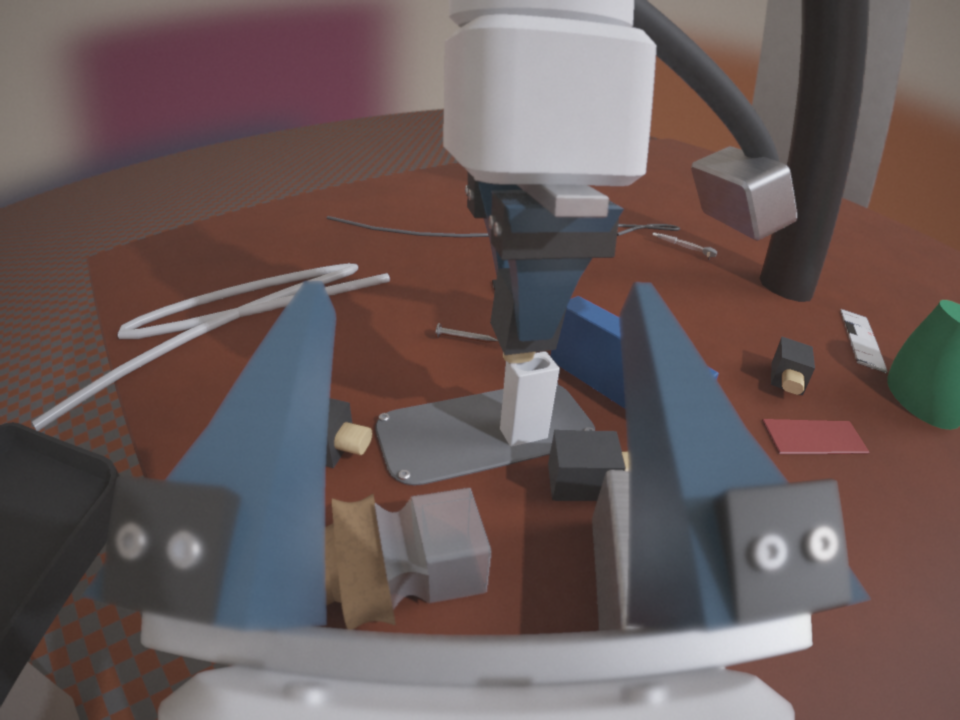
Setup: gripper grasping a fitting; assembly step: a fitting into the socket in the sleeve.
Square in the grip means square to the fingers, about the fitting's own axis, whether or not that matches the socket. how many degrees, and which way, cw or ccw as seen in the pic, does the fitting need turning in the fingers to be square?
6° cw
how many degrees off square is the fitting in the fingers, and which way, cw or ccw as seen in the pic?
6° ccw
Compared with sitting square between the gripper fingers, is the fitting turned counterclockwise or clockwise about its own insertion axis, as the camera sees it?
Counterclockwise
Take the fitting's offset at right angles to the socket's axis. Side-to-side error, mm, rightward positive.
-6.1 mm
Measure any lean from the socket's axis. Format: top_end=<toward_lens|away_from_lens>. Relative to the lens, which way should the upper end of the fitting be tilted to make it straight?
top_end=away_from_lens
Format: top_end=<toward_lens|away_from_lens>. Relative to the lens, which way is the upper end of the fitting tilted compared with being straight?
top_end=toward_lens
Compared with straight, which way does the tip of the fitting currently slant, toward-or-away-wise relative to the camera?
Away from the camera
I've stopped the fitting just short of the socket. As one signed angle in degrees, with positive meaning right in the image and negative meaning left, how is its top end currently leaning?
4°
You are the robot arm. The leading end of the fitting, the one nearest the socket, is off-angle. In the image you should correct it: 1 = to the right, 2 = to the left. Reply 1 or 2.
1
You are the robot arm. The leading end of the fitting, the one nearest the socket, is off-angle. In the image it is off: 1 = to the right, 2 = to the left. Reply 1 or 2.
2
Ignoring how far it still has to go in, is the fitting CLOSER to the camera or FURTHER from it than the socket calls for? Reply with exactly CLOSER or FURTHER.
FURTHER
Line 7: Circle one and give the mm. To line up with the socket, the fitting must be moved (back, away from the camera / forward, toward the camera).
Forward, toward the camera, 2.5 mm
